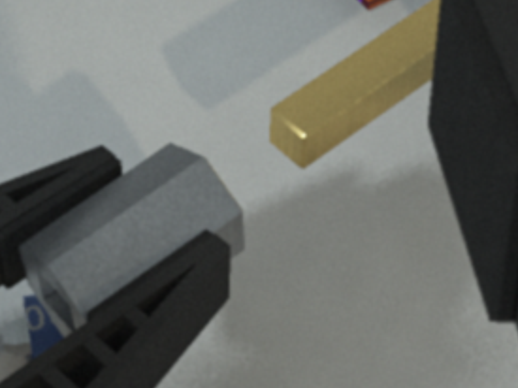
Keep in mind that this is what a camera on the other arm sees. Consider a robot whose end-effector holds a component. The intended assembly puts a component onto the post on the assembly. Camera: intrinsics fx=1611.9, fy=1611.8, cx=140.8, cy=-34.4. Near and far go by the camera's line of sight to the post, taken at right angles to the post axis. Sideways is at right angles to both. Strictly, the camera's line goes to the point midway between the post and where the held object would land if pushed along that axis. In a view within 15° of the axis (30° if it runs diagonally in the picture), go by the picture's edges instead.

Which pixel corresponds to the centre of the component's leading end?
(208, 194)
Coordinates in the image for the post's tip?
(285, 139)
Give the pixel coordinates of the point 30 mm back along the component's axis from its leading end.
(71, 292)
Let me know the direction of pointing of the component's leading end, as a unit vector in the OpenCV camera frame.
[0.78, -0.49, 0.38]
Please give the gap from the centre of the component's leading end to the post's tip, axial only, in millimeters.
19.5 mm
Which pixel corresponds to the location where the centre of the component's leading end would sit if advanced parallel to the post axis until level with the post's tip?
(289, 138)
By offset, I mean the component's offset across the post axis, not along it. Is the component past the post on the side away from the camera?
No
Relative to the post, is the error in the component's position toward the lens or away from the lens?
Toward the lens
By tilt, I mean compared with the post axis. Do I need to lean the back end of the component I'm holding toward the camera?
Yes.
